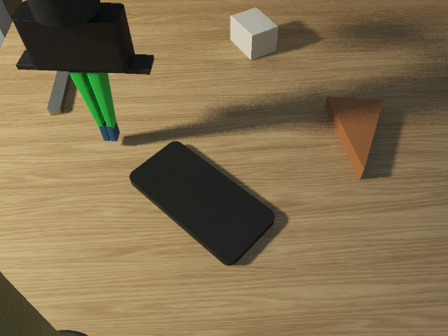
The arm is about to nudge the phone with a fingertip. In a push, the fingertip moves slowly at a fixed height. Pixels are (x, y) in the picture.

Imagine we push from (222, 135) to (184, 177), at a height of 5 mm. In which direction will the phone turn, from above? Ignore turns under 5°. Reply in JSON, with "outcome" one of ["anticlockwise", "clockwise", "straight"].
{"outcome": "anticlockwise"}
